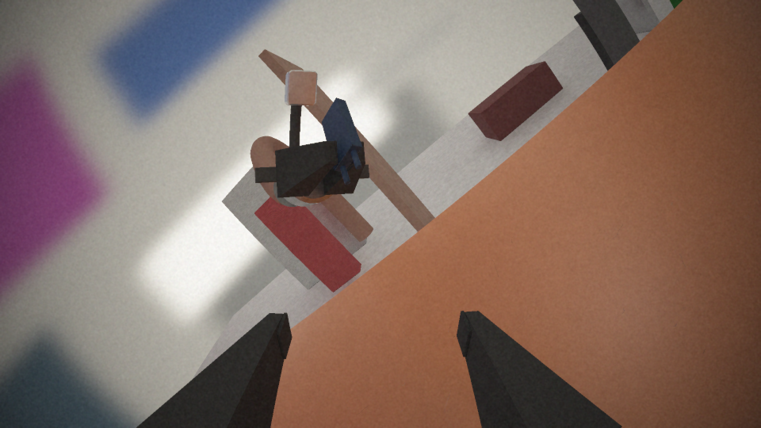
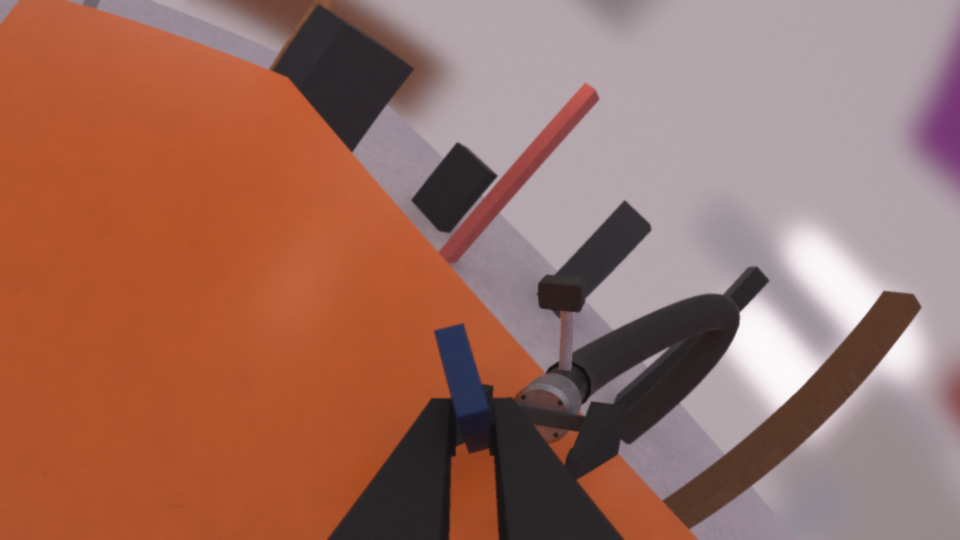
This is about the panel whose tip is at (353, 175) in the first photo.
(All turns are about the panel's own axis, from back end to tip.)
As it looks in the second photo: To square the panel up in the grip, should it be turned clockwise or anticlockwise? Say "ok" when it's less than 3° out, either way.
Clockwise
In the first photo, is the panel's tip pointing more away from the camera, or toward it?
Toward
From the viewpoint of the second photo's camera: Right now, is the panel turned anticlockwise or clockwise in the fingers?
Anticlockwise
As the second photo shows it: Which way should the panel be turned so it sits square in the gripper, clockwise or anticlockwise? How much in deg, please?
Clockwise, 15°
